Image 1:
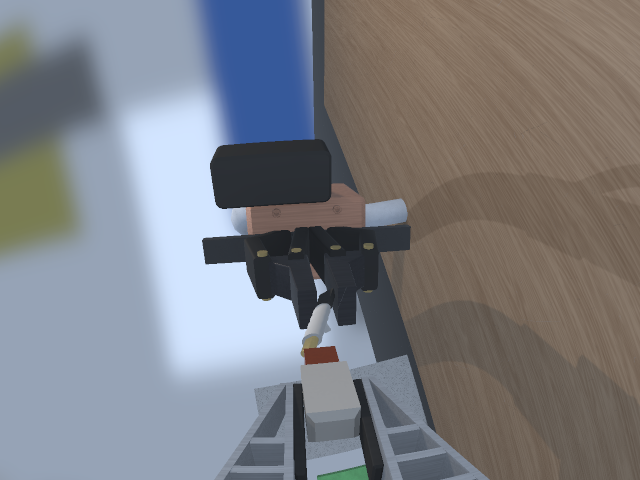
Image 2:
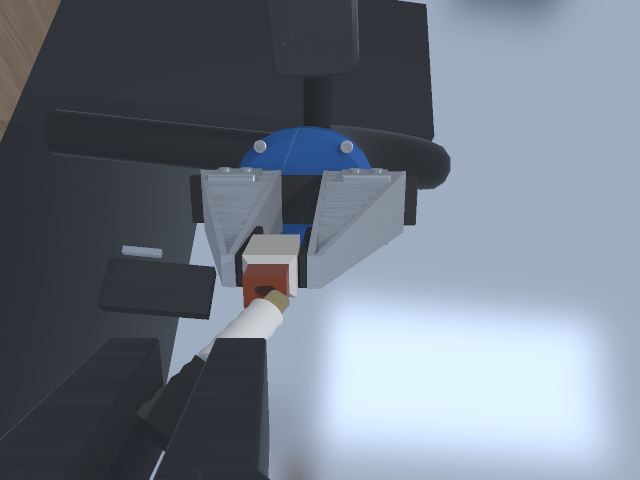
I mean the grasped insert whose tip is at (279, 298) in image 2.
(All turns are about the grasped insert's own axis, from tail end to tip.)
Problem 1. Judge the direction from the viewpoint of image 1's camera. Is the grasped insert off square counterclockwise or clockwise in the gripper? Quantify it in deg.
Counterclockwise, 31°
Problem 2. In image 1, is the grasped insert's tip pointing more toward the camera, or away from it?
Toward
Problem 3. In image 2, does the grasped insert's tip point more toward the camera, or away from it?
Away
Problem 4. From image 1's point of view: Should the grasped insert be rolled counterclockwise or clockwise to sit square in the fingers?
Clockwise
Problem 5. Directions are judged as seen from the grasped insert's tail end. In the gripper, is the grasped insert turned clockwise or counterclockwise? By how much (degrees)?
Clockwise, 31°
